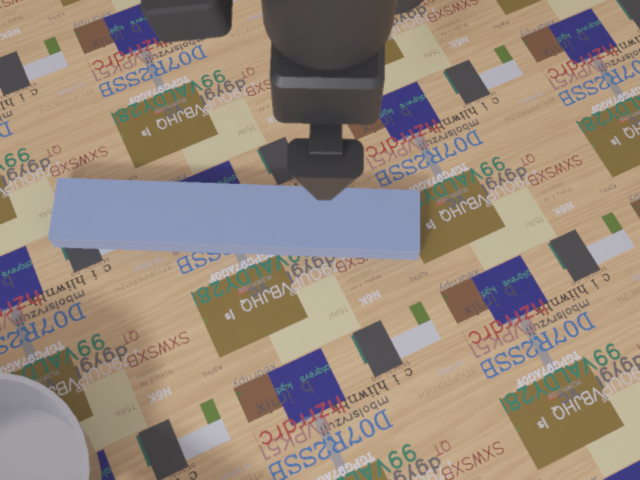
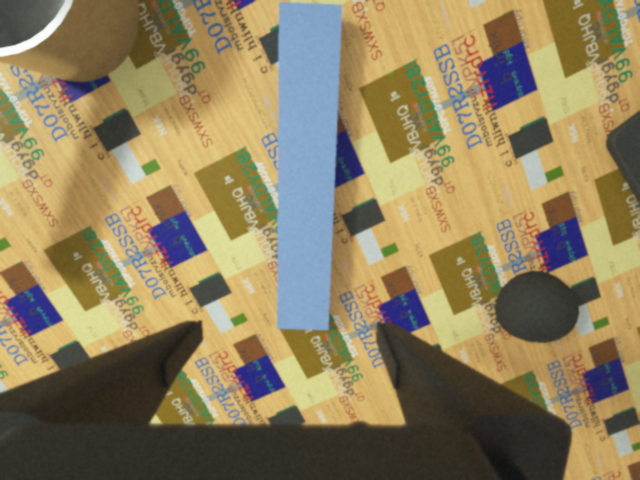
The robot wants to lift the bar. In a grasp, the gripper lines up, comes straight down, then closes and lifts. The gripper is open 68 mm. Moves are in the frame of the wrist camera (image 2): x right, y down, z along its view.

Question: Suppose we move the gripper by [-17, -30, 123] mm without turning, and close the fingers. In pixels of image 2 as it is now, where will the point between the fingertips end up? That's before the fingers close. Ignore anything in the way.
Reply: [285, 247]

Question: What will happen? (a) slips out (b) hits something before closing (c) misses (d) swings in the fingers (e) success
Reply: b
